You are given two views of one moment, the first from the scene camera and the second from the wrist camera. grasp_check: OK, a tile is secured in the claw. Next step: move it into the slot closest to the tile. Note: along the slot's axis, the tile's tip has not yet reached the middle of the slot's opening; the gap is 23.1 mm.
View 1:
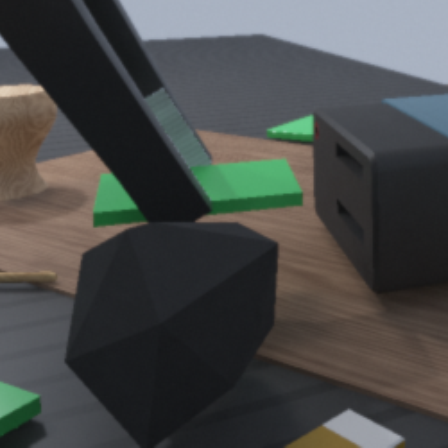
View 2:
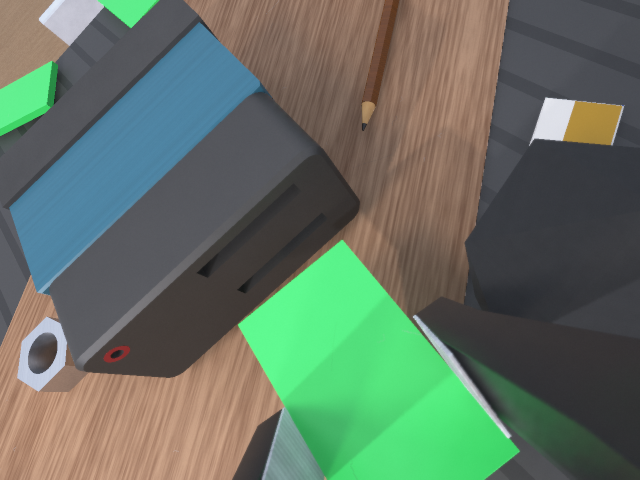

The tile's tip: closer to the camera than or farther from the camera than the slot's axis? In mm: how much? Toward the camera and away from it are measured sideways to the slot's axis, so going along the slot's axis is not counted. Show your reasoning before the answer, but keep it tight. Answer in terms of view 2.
View 2: tip at (292, 284), slot at (249, 231)
View 1: tip at (293, 180), slot at (348, 160)
Let g be the gap along the axis, d the offset away from view 2's camera, and s the offset to the right in view 2
s ≈ 1.2 mm
In view 2 it looks 22.2 mm out along the axis: 0.81 g + 0.58 d = 22.2
In view 1 it looks 5.8 mm across the axis (down is positive): 0.9 d + 0.44 s = 5.8
Solving: g = 23.2 mm, d = 5.9 mm
Final answer: Farther, 5.9 mm

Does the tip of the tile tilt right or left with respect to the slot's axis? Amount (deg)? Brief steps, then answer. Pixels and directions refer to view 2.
Tip at (292, 284)
50 mm back along its center line: (387, 419)
If it were straight, that would be at (390, 416)
The difference has a component of 4.4 px left
At about 3.71 px/mm, that's 4.4 / 3.71 = 1.2 mm
Its back end leans asin(1.2 / 50) = 1° that way, so its tip points right
Final answer: Right, 1 degree

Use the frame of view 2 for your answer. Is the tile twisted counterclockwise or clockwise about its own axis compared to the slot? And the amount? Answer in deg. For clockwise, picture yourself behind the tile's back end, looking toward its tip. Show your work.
Across its tip, its midline runs from (241, 326) to (344, 242)
Matched to the slot, that would run from (243, 326) to (342, 240)
So it's rolled about 4° clockwise
Final answer: Clockwise, 4 degrees
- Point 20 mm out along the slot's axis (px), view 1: (301, 165)
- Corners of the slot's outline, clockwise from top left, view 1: (336, 141), (362, 165), (362, 182), (336, 156)
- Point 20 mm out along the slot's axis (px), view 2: (279, 273)
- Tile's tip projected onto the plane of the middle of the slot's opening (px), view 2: (258, 237)
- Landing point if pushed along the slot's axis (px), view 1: (348, 174)

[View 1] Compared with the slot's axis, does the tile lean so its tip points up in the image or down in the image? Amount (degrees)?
Down, 1 degree
